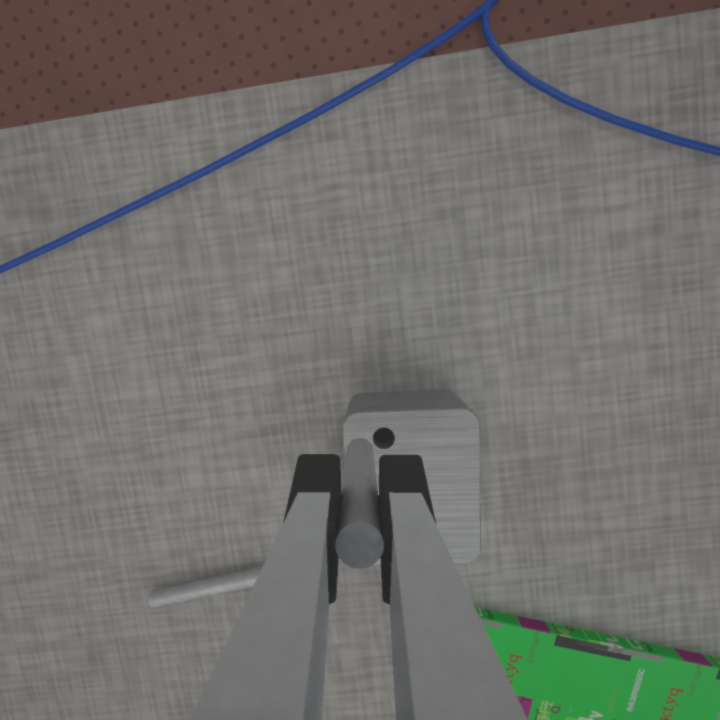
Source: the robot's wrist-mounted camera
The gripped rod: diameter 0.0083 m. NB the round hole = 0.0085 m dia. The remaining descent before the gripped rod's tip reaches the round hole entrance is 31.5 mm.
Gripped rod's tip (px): [359, 451]
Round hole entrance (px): [383, 438]
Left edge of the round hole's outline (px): [372, 437]
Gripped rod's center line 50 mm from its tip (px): [359, 521]
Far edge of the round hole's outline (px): [383, 449]
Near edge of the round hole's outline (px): [384, 427]
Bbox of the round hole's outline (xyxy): [372, 427, 394, 449]
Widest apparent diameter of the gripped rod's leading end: 27 px
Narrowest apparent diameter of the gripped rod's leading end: 26 px
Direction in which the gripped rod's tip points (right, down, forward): [0.00, -0.07, 1.00]
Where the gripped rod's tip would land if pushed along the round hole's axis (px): [363, 424]
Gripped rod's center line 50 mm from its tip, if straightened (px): [349, 532]
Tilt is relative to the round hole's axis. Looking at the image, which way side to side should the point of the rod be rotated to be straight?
Right
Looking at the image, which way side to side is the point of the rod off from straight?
Left
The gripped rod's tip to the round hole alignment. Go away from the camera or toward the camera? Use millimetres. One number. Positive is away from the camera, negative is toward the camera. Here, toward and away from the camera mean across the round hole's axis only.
5
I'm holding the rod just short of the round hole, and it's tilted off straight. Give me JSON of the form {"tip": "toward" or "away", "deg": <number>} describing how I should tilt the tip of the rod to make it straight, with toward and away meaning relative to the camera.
{"tip": "toward", "deg": 3}
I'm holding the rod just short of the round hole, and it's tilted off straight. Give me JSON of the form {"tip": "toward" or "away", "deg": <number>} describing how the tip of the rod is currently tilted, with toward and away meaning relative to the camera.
{"tip": "away", "deg": 3}
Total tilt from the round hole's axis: 3°
